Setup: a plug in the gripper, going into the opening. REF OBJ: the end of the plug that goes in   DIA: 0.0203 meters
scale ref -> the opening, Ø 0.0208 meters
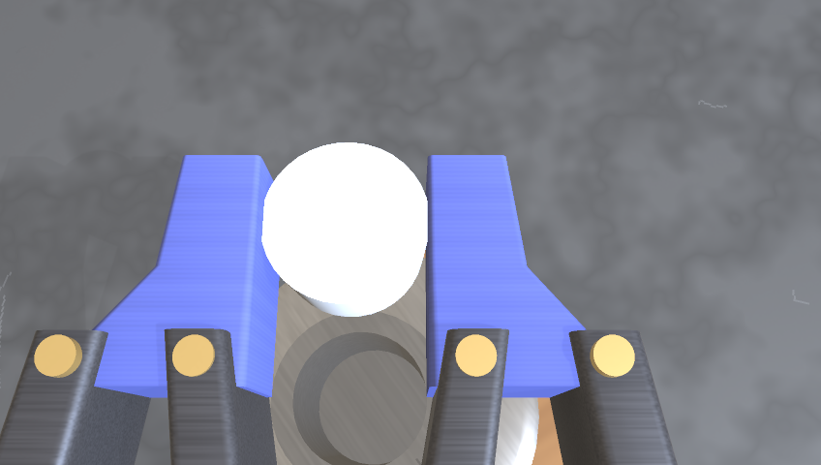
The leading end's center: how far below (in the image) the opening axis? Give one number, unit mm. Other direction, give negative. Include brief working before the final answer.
Leading end at (358, 267), opening at (359, 399)
Gap along the axis ≈ 1.8 mm
Pushed straight in, it lands at (359, 270)
Its miss has a component of 129.1 px up in the image
Scale that way ≈ 6.34 px/mm
Offset = 129.1 / 6.34 = 20.4 mm
=> -20.4
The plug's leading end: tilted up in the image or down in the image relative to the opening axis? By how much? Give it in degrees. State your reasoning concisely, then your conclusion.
Leading end at (358, 267)
20 mm back along its center line: (348, 230)
If it were straight, that would be at (341, 232)
The difference has a component of 2.4 px up in the image
At about 7.26 px/mm, that's 2.4 / 7.26 = 0.3 mm
Its tail end leans asin(0.3 / 20) = 1° that way, so its leading end points down in the image
=> down, 1 deg
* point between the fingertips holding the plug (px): (349, 181)
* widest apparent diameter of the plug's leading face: 97 px
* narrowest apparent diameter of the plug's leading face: 93 px
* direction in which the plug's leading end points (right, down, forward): [0.00, 0.30, 0.95]
